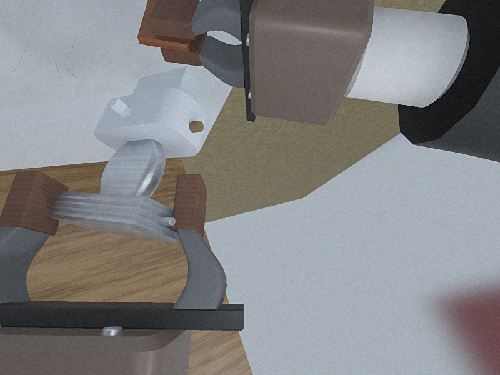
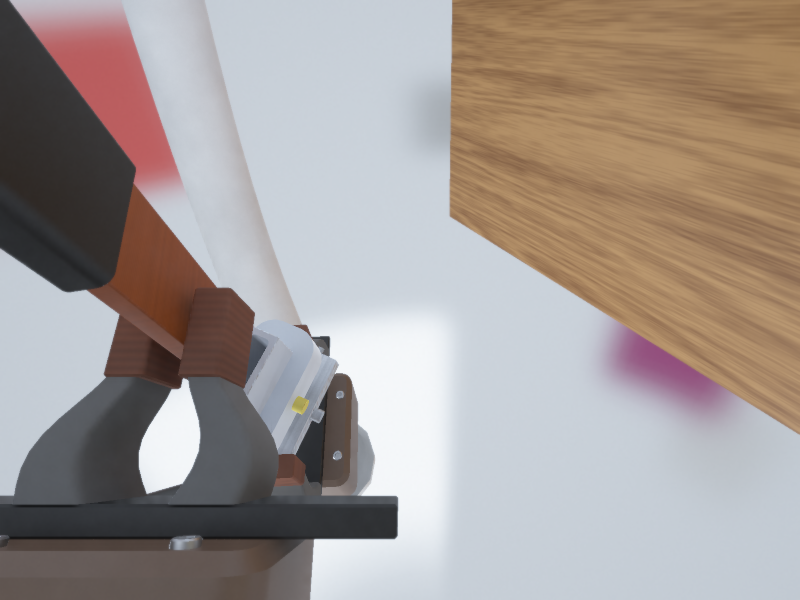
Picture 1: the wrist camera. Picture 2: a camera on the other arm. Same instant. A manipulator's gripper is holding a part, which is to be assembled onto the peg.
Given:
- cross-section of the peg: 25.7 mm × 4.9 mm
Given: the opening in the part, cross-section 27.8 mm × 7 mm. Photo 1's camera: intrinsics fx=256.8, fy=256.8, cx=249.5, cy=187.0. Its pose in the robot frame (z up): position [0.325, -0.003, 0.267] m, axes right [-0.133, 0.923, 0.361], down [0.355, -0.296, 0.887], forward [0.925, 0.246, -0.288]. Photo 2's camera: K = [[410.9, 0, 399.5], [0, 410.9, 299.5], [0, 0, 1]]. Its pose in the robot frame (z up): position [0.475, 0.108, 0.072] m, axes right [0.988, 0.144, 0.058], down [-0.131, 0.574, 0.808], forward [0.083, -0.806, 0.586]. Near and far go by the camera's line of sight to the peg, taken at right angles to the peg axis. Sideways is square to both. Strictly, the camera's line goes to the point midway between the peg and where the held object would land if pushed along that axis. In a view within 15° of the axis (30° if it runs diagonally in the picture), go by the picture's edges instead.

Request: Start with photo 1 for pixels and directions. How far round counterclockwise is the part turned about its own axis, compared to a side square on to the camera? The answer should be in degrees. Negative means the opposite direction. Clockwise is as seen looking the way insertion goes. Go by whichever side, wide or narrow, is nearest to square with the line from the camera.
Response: -35
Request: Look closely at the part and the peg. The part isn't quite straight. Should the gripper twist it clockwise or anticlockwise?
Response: clockwise
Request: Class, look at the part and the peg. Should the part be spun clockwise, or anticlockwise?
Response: clockwise
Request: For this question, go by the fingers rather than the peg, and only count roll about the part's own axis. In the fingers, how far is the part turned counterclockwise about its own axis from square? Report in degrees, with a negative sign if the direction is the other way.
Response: 25
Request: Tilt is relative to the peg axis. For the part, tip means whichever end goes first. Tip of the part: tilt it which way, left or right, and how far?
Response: 7° to the left
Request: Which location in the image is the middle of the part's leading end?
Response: (169, 80)
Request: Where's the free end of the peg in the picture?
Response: (163, 46)
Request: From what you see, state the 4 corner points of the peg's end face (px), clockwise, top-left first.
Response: (138, 39), (186, 47), (186, 52), (140, 45)
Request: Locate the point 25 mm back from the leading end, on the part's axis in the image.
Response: (153, 121)
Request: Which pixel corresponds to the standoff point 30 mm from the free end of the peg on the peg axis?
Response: (152, 92)
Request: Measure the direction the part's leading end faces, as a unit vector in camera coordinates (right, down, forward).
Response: [0.20, -0.91, 0.35]
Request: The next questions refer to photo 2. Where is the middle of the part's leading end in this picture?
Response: (239, 374)
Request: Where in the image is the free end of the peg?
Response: (210, 330)
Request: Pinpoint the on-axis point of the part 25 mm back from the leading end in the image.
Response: (263, 387)
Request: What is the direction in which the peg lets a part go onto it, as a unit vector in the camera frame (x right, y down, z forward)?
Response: [-0.02, -0.49, -0.87]
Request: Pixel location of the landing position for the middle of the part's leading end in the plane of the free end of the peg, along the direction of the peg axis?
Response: (212, 351)
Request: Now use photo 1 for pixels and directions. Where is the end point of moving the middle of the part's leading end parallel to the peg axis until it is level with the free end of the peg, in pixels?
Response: (176, 50)
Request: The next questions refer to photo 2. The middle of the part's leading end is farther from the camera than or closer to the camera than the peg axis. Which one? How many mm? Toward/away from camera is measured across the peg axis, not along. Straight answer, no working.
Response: 5.8 mm closer
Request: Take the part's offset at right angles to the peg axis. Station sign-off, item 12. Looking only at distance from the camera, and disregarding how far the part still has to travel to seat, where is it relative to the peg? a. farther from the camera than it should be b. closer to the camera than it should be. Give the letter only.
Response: b
